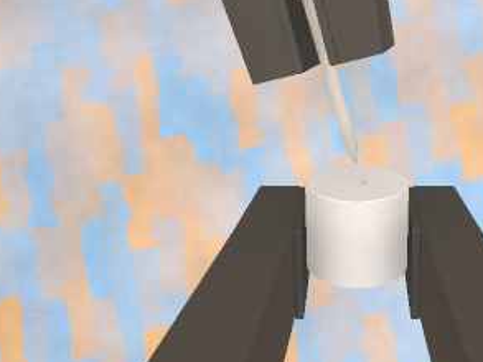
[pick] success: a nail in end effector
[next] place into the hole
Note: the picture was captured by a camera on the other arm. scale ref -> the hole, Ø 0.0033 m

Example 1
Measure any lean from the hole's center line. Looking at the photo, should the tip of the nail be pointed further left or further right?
It should be pointed further left.
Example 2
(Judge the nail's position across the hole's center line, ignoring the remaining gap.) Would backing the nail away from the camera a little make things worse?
Yes
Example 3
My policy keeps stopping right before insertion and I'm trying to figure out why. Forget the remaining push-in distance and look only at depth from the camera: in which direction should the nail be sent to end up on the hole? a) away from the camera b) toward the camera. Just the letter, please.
b
